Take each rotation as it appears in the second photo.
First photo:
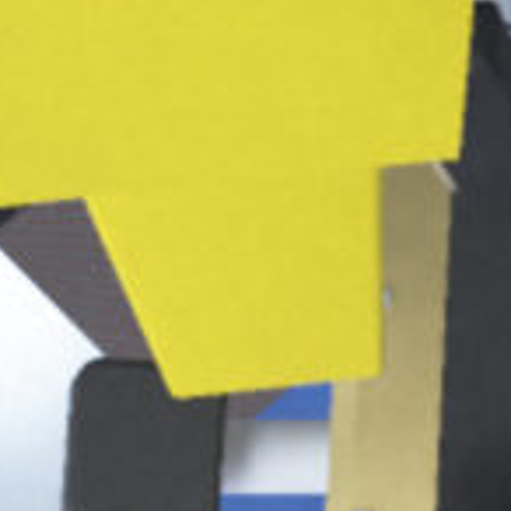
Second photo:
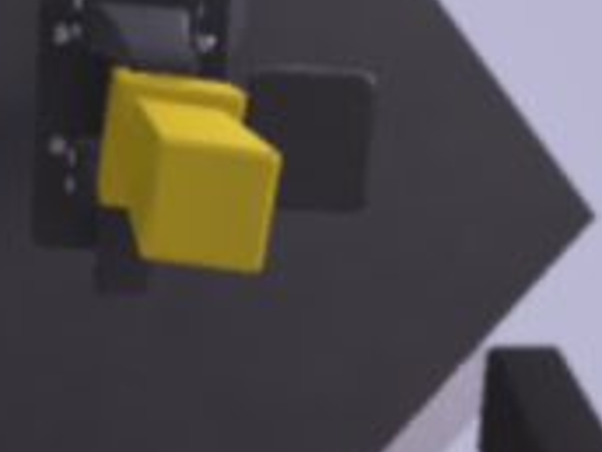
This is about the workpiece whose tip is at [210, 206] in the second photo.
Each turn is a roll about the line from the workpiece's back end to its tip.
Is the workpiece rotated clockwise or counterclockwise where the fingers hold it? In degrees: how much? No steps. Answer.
clockwise, 5°
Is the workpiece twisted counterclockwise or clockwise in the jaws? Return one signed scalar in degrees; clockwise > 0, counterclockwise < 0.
5
